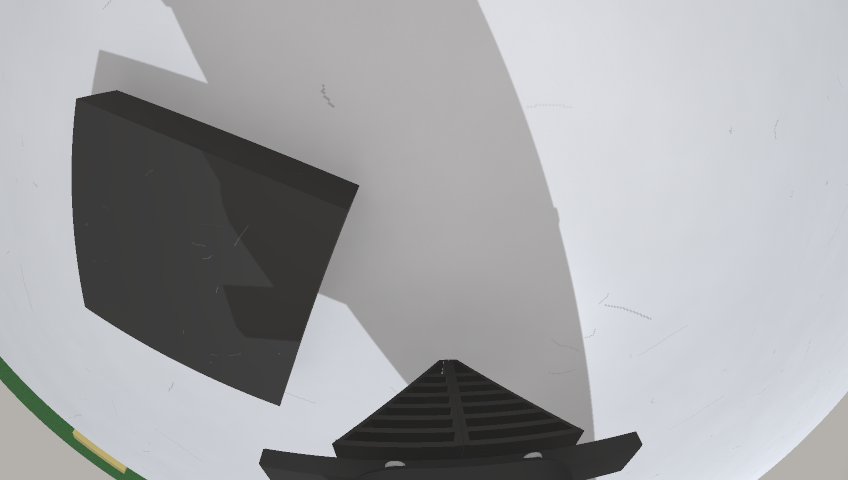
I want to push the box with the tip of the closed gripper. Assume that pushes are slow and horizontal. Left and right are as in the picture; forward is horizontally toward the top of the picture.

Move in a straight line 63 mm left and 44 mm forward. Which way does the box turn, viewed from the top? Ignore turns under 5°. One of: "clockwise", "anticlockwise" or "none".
anticlockwise
